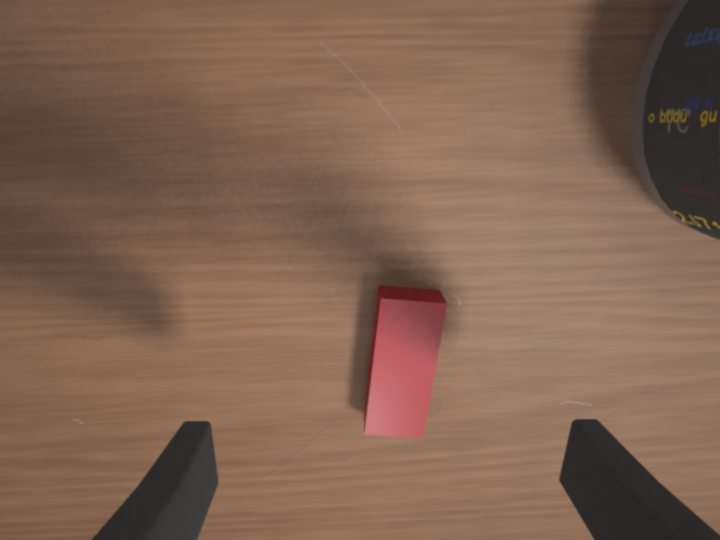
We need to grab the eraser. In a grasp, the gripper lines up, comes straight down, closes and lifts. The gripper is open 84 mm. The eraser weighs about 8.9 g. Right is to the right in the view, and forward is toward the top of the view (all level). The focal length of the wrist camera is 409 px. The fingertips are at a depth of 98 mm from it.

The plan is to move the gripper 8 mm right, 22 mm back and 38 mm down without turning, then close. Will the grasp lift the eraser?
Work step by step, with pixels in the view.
Open fingertips: (279, 420) and (523, 419)
Their height above the table: 8 mm
Way in: clear.
The fingers overlap it by 3 mm from their tips.
Width at the pads: 20 mm
Once gripped, the pads press on it head-on.
Weight: about 8.9 g
Center of mass: (401, 363), 19 mm horizontally from the middle of where it's gripped
The pads can hold that.
Answer: Yes.
